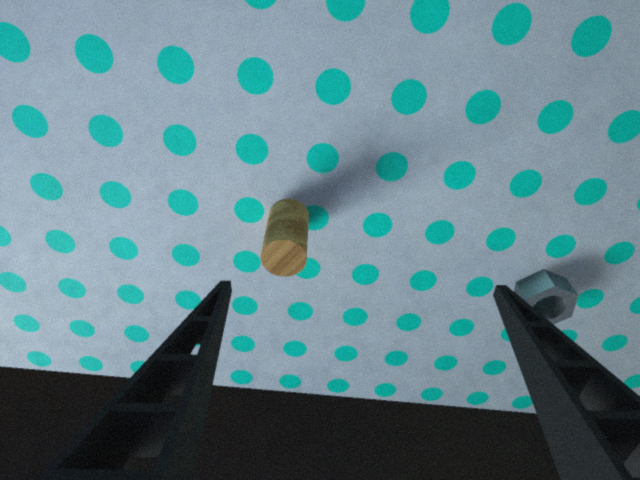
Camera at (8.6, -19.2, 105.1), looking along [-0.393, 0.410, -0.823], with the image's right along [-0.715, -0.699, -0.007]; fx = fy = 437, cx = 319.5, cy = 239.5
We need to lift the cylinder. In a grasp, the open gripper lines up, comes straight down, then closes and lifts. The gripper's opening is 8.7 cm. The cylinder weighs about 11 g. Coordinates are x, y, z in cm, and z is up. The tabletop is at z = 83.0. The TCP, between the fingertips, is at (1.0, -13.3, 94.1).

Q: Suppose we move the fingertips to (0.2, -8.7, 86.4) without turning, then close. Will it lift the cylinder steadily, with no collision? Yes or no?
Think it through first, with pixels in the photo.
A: Open fingertips: (214, 244) and (380, 247)
Their height above the table: 3.4 cm
Way in: clear.
The fingers overlap it by 0.8 cm from their tips.
Width at the pads: 2.3 cm
Once gripped, the pads press on it head-on.
Weight: about 11 g
Center of mass: (286, 235), 0.3 cm horizontally from the middle of where it's gripped
The pads can hold that.
Answer: Yes
